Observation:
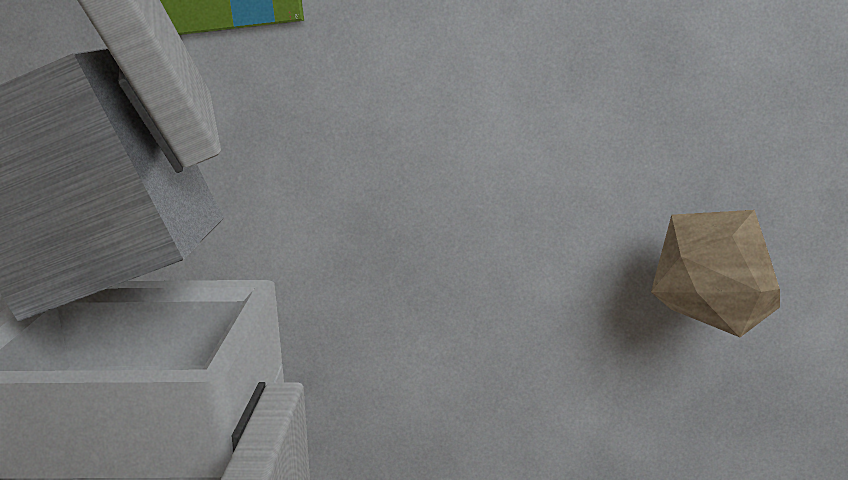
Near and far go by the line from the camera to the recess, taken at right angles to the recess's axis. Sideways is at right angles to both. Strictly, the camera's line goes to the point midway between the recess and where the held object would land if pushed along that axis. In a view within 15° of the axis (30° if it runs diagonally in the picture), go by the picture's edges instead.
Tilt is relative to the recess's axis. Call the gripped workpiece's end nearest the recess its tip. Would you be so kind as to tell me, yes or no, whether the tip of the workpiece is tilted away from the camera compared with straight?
No
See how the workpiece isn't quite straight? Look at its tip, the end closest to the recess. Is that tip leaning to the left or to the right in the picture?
Right
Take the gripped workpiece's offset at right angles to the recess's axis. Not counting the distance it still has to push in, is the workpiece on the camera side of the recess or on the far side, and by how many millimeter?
On the far side, 5.9 mm.
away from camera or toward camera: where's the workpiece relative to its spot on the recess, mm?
away from camera, 5.9 mm
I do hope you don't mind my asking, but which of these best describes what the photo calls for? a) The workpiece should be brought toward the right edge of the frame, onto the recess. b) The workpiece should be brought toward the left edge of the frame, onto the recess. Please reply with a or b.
b
